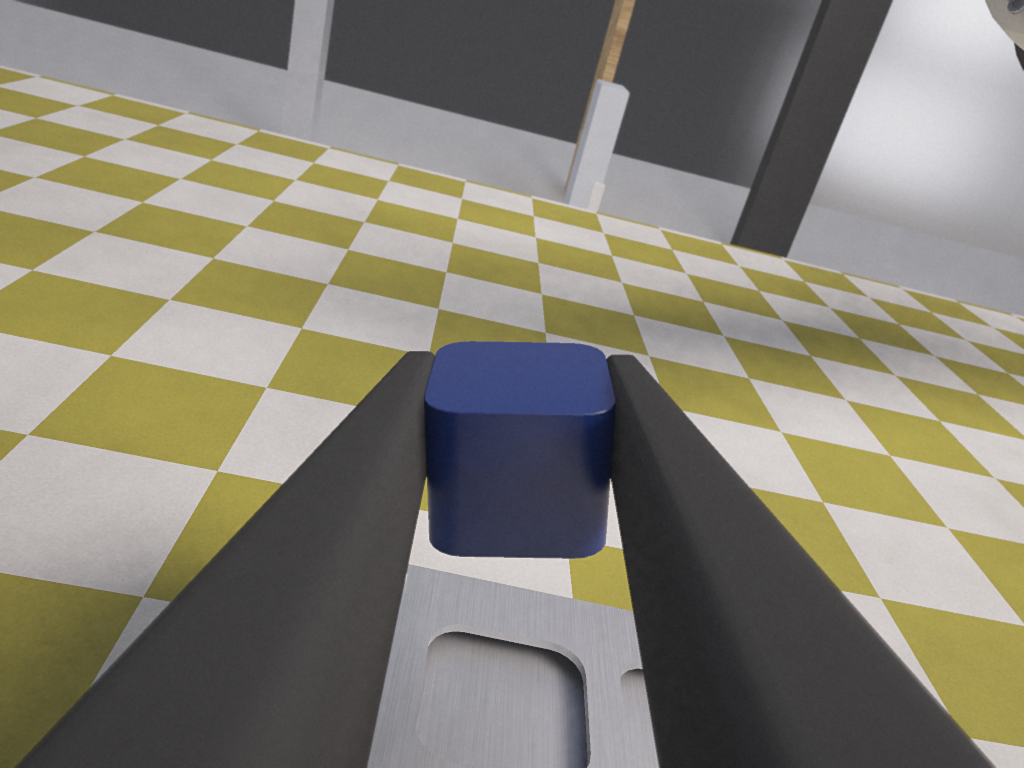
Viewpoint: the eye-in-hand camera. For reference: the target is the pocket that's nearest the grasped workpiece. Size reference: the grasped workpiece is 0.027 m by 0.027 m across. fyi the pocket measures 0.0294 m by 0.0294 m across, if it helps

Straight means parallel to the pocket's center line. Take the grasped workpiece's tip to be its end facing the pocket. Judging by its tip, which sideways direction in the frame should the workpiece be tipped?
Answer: Left

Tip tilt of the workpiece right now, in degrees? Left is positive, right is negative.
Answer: -13°

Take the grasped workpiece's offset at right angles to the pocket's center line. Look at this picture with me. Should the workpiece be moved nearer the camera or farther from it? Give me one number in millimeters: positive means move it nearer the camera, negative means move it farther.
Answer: +6 mm

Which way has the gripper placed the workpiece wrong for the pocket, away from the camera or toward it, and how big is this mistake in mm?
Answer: Away from the camera, 6 mm.

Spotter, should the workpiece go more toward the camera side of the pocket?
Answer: Yes

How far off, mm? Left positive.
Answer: 8 mm
